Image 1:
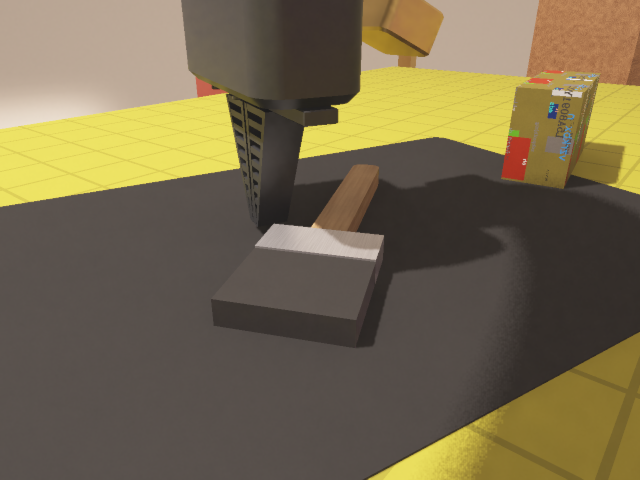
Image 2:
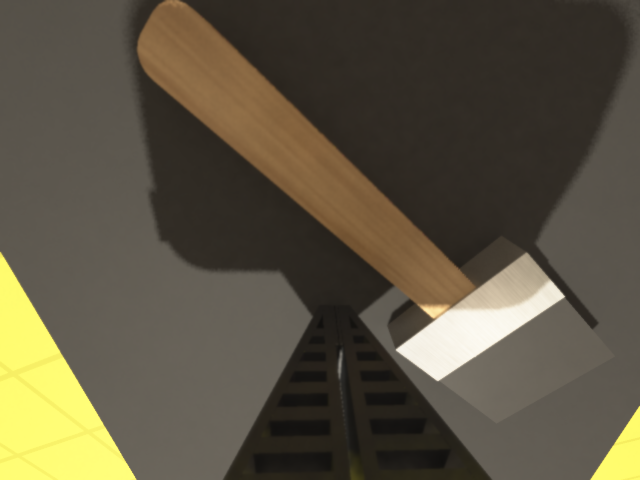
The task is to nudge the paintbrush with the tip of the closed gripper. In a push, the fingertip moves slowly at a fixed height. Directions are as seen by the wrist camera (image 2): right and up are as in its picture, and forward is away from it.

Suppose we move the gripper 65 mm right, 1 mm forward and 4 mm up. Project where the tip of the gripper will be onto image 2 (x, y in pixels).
(498, 311)

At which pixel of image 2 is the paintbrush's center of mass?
(447, 293)

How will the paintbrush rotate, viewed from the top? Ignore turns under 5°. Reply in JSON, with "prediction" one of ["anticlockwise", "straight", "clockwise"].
{"prediction": "anticlockwise"}
